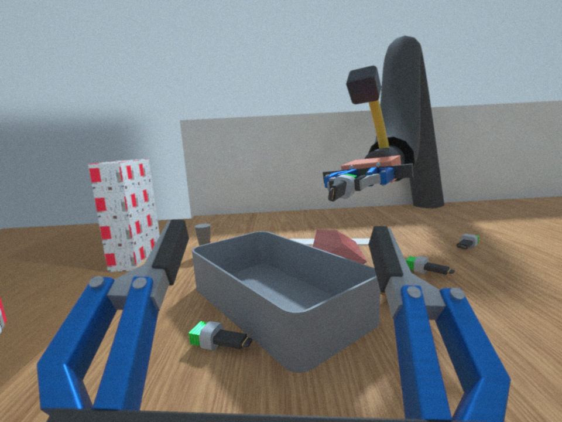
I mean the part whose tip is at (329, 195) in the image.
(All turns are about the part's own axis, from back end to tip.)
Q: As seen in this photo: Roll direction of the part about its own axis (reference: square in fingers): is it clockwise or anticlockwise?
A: Clockwise

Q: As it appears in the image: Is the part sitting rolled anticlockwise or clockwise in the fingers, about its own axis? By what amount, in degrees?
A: 16° clockwise

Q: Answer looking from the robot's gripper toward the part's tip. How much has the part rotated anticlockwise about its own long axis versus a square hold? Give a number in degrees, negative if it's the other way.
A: 16
